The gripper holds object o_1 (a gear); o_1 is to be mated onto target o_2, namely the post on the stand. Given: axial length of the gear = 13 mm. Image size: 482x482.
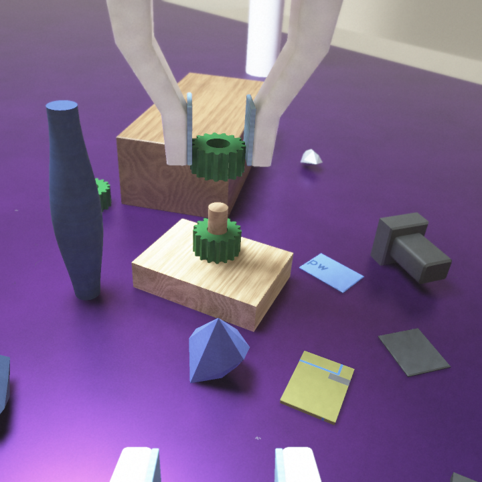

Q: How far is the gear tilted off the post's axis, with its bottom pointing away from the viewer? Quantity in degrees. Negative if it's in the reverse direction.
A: 0.0

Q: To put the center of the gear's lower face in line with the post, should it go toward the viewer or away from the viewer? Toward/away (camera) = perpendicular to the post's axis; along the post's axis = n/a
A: away
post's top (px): [218, 207]
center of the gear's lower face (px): [217, 169]
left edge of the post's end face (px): [208, 206]
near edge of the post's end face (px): [218, 212]
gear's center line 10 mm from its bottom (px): [217, 149]
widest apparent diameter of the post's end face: 20 px
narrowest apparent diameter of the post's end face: 10 px
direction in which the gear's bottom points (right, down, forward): [-0.06, 0.83, 0.55]
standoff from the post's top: 24.7 mm
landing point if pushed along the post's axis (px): [215, 214]
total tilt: 0.0 degrees
